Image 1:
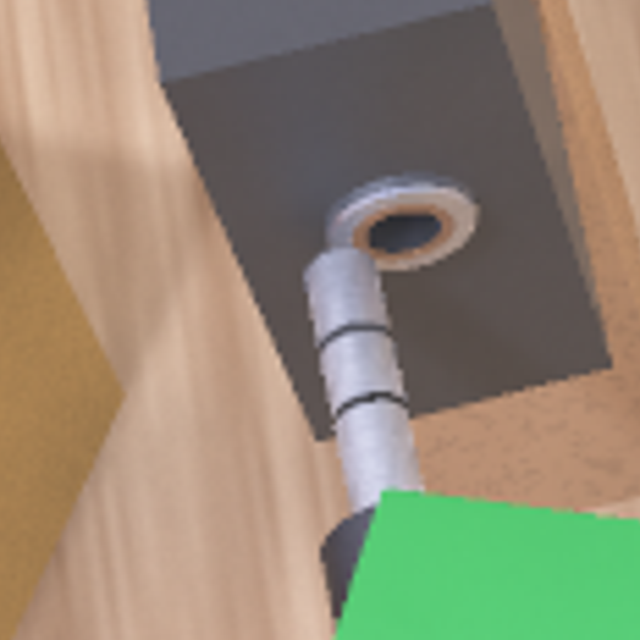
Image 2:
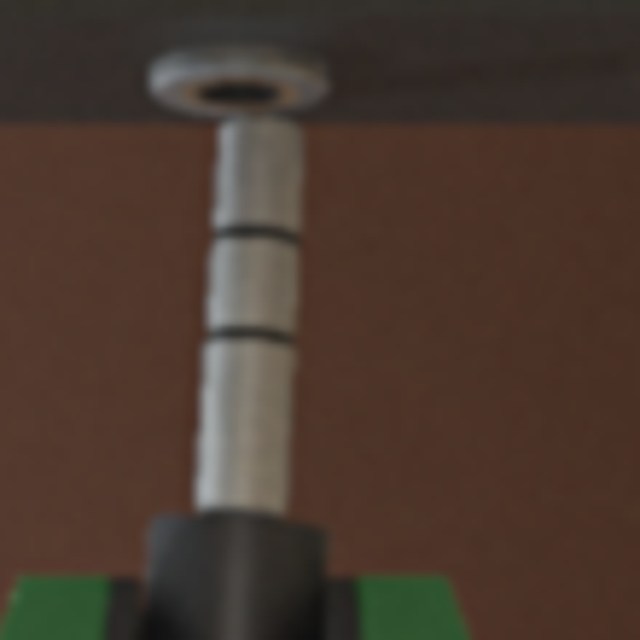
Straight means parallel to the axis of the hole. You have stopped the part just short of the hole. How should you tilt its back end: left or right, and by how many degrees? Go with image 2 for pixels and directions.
Right, 3°

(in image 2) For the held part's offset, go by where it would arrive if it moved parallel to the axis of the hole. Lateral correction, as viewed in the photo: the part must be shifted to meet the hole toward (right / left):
Left

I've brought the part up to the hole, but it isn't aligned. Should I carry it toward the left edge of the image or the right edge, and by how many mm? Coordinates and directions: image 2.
The left edge, 1.8 mm

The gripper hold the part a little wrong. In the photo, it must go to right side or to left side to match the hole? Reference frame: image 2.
Left side

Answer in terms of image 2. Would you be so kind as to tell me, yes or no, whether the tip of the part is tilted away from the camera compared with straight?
Yes

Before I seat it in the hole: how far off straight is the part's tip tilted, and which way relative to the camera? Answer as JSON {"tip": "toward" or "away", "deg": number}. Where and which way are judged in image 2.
{"tip": "away", "deg": 2}

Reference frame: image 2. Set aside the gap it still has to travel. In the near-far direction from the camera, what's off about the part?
It's too far from the camera.

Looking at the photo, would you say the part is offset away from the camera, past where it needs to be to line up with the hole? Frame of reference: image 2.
Yes

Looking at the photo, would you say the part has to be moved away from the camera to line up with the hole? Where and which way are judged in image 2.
No
